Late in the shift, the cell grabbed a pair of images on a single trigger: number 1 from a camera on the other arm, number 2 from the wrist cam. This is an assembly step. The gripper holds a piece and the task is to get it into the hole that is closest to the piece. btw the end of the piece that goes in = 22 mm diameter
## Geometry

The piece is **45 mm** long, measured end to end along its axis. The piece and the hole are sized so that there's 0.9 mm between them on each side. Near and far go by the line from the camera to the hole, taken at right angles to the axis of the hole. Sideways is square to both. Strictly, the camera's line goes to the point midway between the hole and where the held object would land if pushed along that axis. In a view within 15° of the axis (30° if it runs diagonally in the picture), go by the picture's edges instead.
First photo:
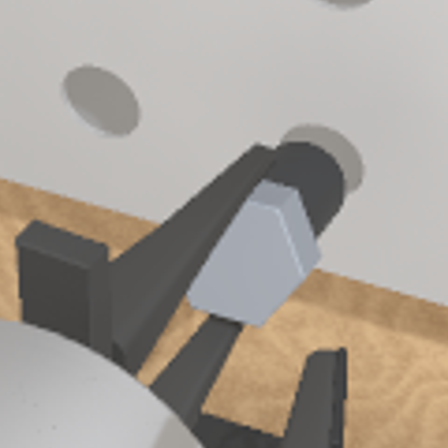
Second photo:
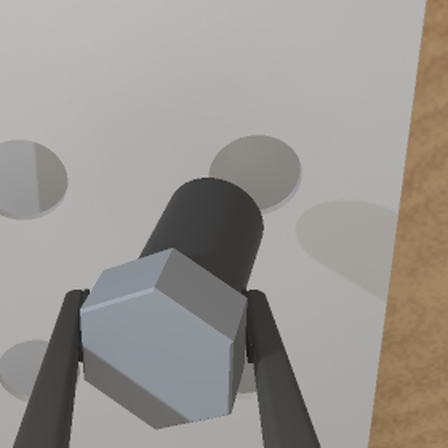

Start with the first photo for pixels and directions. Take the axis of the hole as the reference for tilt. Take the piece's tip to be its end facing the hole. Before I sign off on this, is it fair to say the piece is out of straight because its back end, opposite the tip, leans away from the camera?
No
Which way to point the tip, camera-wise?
Toward the camera.
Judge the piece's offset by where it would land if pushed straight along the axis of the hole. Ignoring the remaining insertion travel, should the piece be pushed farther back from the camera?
Yes.
